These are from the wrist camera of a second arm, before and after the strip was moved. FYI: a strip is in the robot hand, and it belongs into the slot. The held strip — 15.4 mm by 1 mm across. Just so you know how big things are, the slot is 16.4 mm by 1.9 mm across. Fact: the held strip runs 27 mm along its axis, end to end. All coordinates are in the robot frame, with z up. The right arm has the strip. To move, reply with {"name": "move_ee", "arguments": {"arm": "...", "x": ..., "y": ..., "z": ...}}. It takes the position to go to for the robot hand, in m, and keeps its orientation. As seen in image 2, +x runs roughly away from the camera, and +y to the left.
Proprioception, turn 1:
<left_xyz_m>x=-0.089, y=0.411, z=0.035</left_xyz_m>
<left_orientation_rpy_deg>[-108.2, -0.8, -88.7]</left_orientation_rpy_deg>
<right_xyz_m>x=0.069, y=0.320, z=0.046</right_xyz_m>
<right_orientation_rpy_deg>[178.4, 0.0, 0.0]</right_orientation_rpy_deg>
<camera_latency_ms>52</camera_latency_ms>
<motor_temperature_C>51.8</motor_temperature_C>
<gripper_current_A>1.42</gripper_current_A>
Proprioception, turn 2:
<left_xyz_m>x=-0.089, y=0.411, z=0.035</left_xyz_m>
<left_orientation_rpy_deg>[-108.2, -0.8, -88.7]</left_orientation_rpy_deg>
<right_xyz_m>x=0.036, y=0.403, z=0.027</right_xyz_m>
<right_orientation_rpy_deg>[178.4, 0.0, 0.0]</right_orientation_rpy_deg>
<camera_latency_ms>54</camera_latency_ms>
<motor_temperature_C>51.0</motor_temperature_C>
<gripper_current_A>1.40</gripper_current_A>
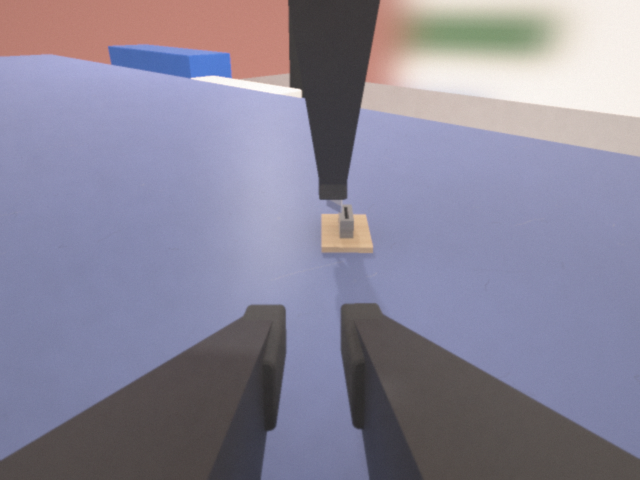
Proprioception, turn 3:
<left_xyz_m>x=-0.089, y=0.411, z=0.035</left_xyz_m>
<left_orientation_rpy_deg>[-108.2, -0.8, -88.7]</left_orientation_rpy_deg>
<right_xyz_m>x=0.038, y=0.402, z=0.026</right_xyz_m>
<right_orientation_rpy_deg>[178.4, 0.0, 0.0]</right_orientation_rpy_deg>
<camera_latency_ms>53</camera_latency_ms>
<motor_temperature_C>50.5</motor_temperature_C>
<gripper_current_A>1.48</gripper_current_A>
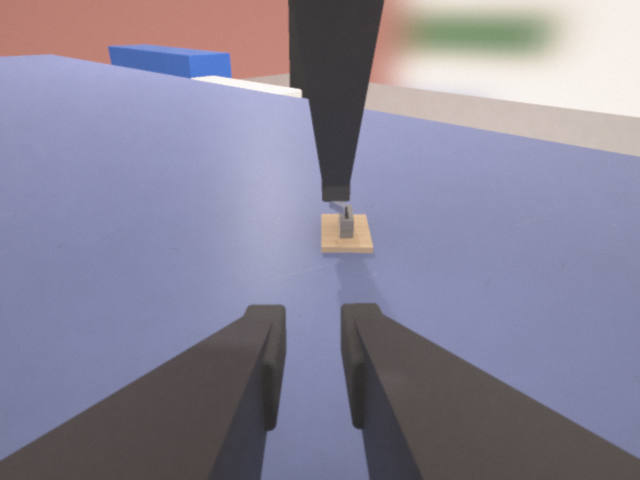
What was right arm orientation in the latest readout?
[178.4, 0.0, 0.0]
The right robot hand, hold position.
{"name": "move_ee", "arguments": {"arm": "right", "x": 0.038, "y": 0.402, "z": 0.026}}
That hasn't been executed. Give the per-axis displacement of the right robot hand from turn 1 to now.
x=-0.031, y=0.082, z=-0.020
